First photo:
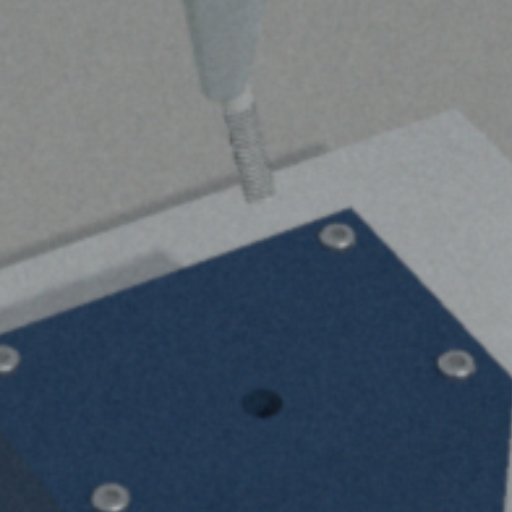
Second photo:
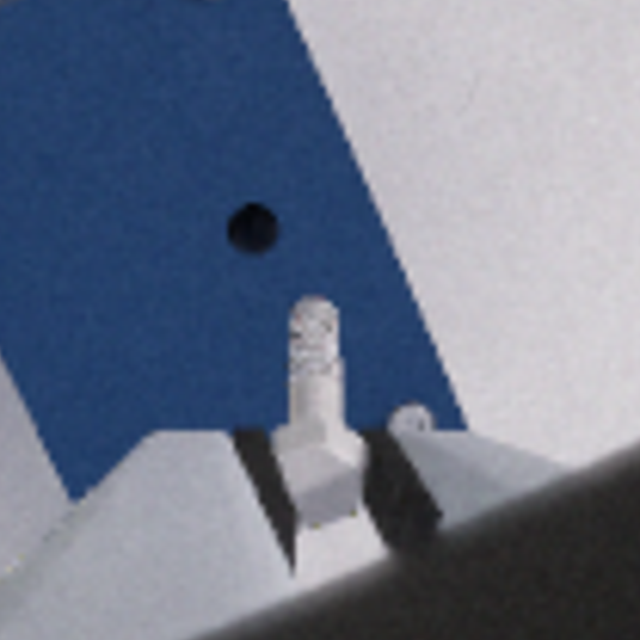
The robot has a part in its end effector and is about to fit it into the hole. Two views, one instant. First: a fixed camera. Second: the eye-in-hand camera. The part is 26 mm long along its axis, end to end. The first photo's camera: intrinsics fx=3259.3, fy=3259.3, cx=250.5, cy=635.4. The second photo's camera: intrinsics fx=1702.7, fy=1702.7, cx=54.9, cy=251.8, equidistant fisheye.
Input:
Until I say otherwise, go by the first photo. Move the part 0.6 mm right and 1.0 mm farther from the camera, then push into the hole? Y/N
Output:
No. Swing the part's back end 12 degrees right and 6 degrees closer to the camera, pivoting on its tip. Then make that move, and guide it straight in.
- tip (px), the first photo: (260, 195)
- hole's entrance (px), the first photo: (262, 403)
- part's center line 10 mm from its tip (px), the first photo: (243, 123)
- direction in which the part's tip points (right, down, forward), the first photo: [0.20, 0.75, 0.63]
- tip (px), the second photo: (312, 319)
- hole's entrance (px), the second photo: (253, 230)
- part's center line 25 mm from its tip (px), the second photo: (316, 481)
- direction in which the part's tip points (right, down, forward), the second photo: [0.12, -0.39, 0.91]
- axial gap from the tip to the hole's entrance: 33.8 mm
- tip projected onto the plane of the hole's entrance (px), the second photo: (262, 236)
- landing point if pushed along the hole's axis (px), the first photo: (257, 408)
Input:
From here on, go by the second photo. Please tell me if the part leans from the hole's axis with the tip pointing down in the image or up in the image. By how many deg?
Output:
up, 12 degrees
